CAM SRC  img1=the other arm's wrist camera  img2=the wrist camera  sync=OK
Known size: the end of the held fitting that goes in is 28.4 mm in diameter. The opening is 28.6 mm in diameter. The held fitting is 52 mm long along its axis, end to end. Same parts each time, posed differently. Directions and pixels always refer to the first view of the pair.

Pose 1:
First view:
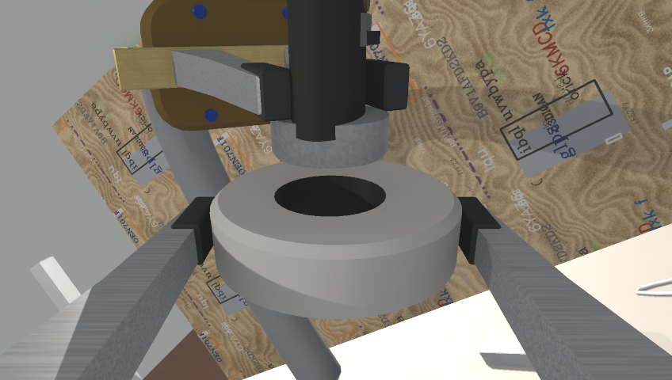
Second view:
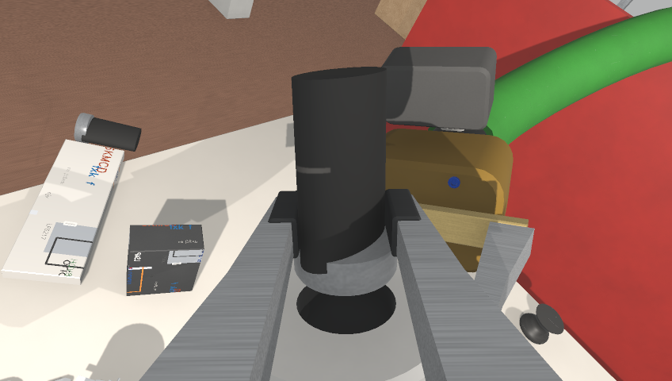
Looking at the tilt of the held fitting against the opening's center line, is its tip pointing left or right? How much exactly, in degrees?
0 degrees
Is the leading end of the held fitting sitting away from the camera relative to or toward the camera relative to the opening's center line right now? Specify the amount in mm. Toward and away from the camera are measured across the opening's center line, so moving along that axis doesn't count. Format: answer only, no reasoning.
0 mm

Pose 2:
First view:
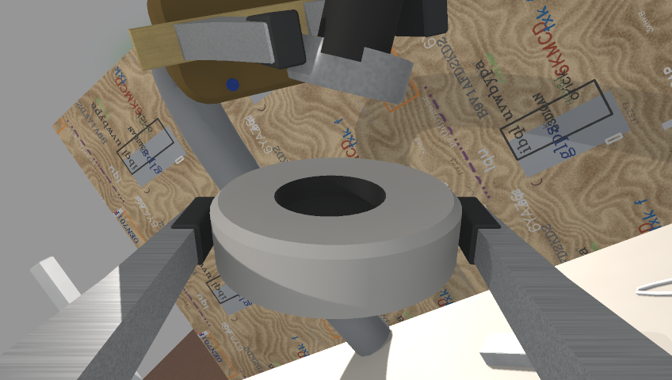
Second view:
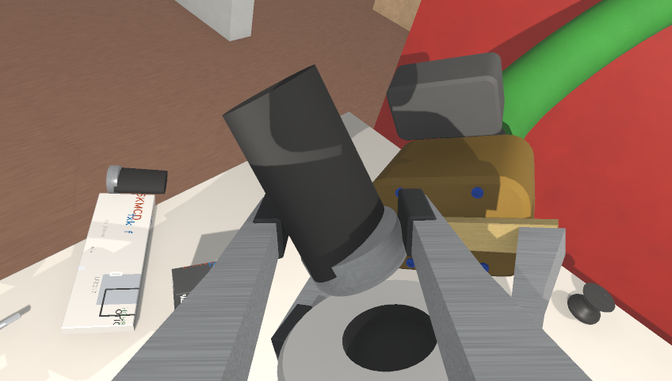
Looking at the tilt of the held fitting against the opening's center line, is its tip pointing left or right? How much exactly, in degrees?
left, 13 degrees
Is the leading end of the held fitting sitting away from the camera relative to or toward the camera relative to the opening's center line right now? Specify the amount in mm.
away, 2 mm
